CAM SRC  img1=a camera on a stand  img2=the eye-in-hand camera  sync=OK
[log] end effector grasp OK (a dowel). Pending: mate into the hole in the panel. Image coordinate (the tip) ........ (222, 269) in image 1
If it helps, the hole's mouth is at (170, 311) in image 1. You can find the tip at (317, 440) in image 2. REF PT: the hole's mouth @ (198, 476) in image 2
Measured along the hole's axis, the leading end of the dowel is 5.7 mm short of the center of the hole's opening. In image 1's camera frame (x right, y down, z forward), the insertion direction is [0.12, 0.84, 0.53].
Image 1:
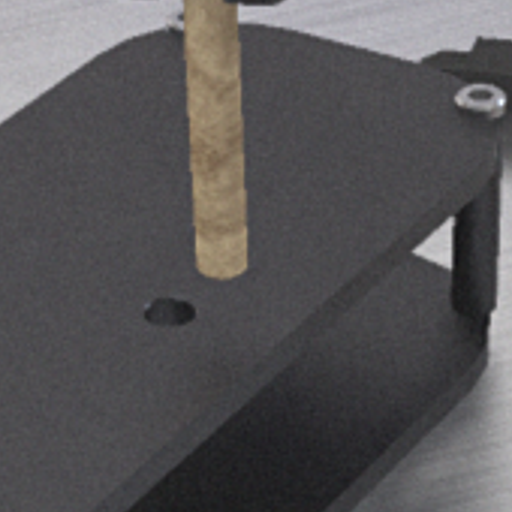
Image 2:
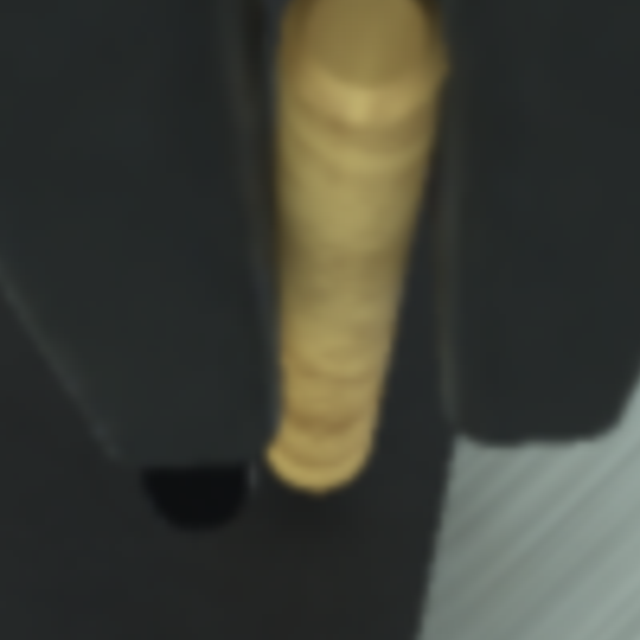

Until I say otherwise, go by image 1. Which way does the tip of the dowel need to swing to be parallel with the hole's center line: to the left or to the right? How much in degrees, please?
left, 1°
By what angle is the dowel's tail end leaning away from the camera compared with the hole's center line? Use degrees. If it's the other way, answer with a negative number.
-1
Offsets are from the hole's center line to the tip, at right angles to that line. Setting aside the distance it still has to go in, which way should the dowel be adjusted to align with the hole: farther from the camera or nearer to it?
Farther
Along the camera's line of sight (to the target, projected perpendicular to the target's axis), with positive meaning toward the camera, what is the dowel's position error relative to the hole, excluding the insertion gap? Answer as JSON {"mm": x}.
{"mm": 1.8}
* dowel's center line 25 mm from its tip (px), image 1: (211, 32)
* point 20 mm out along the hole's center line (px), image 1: (161, 128)
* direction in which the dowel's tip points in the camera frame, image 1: [0.13, 0.83, 0.54]
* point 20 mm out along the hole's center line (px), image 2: (193, 368)
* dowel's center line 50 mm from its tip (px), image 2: (362, 69)
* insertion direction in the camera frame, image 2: [-0.07, 0.33, 0.94]
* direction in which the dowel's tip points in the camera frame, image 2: [-0.07, 0.31, 0.95]
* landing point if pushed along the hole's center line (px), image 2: (313, 467)
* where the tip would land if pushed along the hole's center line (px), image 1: (224, 320)
